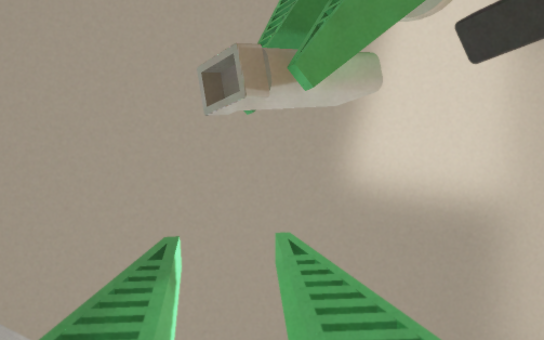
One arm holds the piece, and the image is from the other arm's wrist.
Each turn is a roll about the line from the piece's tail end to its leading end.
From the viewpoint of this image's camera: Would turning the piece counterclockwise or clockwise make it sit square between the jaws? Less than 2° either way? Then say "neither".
neither
